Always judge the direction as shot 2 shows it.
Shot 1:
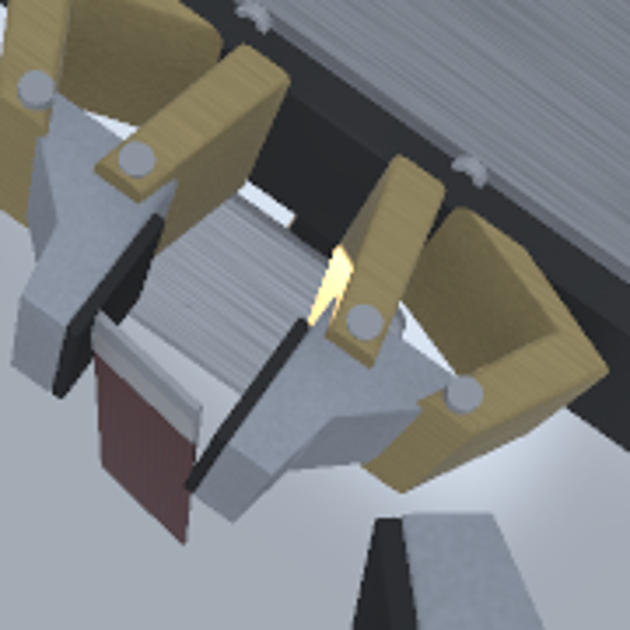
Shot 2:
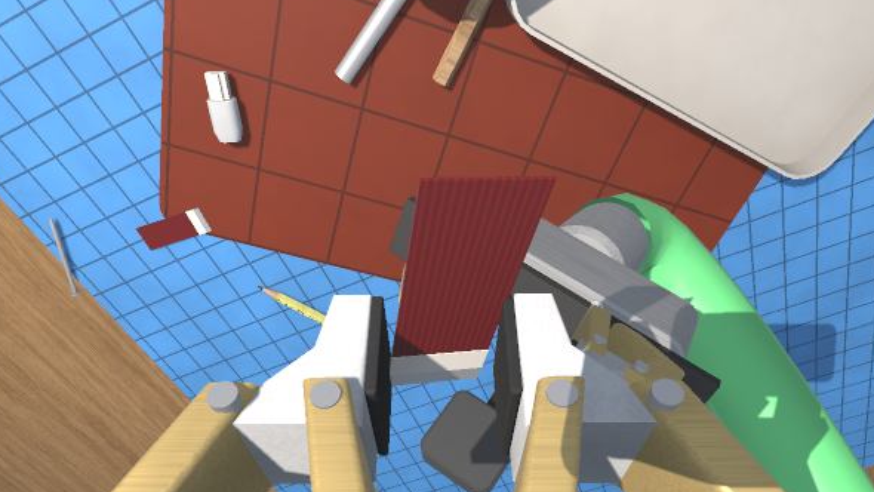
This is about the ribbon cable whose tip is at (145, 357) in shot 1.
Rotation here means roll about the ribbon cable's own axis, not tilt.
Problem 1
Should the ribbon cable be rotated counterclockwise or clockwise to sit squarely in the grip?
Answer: clockwise

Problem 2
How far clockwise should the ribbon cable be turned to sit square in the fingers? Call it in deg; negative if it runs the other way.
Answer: 11.5
